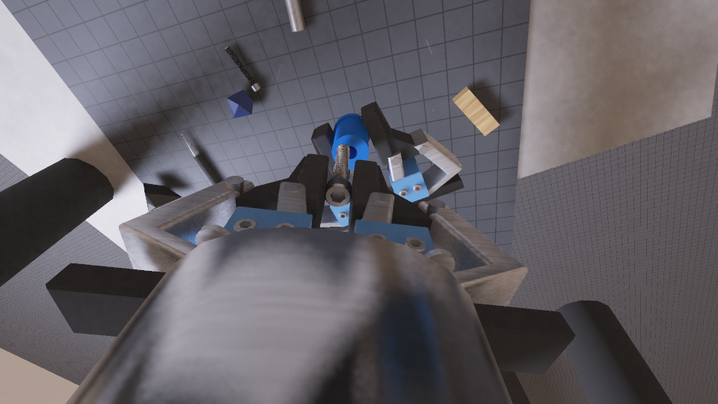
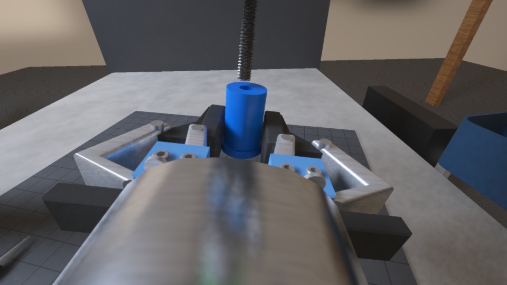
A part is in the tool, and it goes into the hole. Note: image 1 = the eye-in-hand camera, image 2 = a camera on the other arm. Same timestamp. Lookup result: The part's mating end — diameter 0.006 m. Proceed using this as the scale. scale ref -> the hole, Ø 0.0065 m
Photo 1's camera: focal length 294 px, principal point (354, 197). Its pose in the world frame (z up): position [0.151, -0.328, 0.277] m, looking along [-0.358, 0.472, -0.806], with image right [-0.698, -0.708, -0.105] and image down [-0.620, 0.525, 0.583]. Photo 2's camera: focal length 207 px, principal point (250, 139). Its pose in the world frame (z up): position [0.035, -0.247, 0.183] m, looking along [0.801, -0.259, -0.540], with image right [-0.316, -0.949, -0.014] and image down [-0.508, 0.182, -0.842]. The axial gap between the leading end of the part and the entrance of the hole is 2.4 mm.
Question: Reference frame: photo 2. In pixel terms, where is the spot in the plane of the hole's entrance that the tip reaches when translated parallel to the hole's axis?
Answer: (243, 84)
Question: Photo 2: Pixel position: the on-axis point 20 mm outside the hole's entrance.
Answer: (251, 35)
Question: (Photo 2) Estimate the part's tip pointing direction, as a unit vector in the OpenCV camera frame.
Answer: [-0.10, 0.85, 0.51]
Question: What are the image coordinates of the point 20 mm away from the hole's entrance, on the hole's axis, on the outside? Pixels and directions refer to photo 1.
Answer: (348, 171)
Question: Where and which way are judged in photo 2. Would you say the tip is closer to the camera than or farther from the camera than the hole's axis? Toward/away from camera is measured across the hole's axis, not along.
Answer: Farther
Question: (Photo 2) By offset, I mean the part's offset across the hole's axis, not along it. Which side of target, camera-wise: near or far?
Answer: Far.
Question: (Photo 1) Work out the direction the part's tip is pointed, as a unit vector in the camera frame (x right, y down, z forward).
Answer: [0.01, -0.52, 0.85]
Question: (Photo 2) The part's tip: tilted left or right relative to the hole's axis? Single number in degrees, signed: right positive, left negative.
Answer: -0.3
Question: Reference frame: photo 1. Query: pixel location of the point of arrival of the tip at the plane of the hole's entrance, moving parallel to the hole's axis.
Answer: (343, 147)
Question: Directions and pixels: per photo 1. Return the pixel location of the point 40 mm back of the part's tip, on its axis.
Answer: (338, 194)
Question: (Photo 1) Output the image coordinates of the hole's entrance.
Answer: (350, 152)
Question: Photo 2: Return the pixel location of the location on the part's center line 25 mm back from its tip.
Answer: (249, 11)
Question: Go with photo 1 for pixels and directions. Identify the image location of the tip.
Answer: (343, 149)
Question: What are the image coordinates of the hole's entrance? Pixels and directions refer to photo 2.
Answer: (247, 87)
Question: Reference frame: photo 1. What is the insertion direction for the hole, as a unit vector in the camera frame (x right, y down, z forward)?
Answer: [0.02, -0.52, 0.85]
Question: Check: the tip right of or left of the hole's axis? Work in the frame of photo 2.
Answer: Left
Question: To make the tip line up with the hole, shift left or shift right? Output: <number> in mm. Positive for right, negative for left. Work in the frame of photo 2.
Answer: 1.6
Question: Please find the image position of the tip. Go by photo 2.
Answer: (243, 79)
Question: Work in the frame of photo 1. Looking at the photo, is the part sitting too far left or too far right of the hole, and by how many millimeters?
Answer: Too far left, 3.3 mm
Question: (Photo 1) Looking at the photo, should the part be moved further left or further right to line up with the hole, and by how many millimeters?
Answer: Further right, 3.3 mm
